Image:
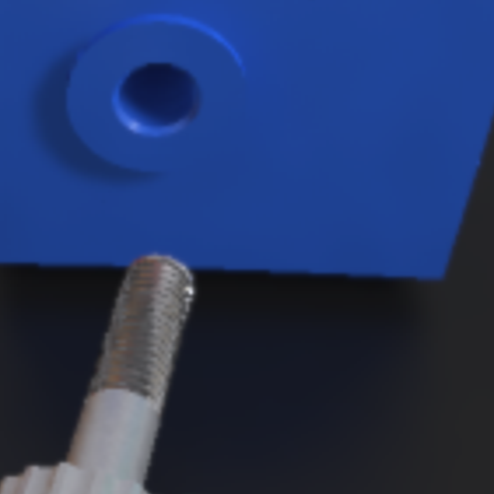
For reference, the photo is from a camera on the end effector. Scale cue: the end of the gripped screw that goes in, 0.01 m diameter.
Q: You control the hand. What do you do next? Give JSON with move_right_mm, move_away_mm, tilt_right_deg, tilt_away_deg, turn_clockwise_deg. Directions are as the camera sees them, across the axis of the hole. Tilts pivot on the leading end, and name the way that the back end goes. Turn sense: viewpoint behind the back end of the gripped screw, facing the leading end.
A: {"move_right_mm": 1.8, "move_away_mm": -13.8, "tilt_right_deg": 13, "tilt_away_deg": 3, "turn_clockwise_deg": 0}
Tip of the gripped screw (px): [160, 280]
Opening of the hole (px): [157, 99]
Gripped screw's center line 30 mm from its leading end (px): [116, 432]
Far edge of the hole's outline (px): [159, 130]
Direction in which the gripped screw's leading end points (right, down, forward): [0.23, -0.73, 0.64]
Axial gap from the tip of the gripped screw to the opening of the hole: 25.5 mm
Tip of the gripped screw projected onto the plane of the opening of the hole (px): [151, 172]
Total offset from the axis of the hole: 13.9 mm
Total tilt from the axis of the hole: 13 degrees
